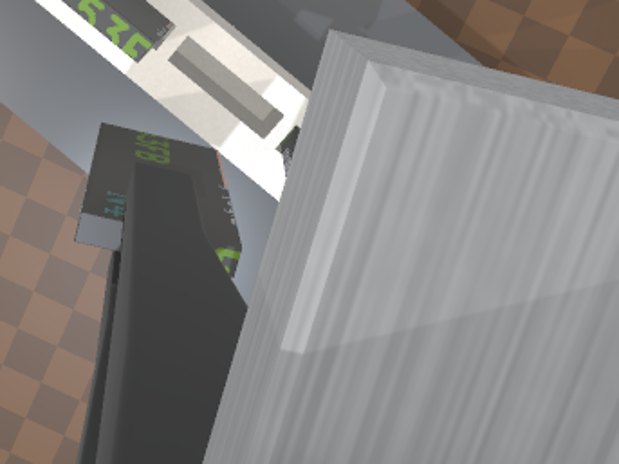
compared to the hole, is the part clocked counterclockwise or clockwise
counterclockwise
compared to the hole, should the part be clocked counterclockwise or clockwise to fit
clockwise
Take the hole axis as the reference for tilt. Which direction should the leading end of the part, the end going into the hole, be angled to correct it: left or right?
right
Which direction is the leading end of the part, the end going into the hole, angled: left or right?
left
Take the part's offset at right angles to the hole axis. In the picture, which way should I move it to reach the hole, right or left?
right
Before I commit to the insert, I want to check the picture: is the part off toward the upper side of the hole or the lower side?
It's off toward the lower side in the picture.
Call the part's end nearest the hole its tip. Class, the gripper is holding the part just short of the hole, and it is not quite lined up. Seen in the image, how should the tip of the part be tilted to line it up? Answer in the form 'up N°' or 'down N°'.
down 4°
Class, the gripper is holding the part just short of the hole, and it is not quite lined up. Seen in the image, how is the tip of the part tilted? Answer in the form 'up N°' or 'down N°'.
up 4°
